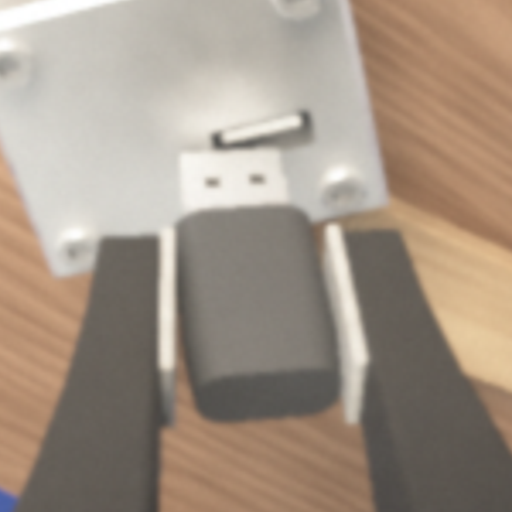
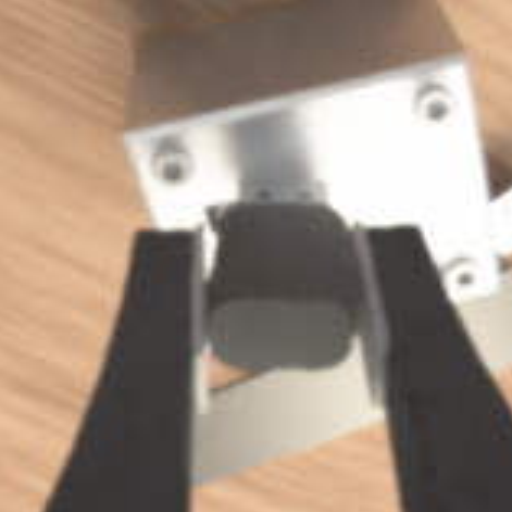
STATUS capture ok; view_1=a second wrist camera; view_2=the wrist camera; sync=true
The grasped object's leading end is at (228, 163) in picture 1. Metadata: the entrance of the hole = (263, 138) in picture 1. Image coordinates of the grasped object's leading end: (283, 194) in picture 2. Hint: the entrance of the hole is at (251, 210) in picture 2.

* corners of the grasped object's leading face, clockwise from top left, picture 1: (180, 152), (277, 146), (276, 174), (180, 180)
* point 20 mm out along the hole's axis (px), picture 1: (277, 234)
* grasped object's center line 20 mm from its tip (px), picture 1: (249, 282)
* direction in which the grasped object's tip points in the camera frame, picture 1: [-0.07, -0.61, 0.79]
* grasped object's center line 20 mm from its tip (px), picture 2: (282, 264)
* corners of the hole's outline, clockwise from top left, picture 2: (201, 205), (292, 184), (301, 215), (210, 235)
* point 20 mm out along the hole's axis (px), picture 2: (256, 303)
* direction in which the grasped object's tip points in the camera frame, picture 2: [0.08, -0.31, 0.95]
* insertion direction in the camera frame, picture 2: [0.01, -0.45, 0.89]
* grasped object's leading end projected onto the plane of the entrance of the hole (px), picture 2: (283, 191)
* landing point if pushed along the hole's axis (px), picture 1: (228, 160)
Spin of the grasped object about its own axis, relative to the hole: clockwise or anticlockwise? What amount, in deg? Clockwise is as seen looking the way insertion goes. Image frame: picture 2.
clockwise, 13.9°
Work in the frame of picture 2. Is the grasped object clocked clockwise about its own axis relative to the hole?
yes
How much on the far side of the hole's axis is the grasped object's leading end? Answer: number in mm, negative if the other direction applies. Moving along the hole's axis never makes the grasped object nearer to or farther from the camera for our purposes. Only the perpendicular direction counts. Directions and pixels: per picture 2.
-2.7
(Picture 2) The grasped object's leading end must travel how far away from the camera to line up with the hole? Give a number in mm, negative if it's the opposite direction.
2.7
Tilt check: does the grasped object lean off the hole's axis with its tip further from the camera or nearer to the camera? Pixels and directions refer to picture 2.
further
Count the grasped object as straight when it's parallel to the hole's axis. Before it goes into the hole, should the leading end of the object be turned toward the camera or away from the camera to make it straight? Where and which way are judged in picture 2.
toward
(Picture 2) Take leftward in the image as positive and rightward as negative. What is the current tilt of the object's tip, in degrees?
-3.3°
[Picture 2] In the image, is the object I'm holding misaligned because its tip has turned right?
Yes
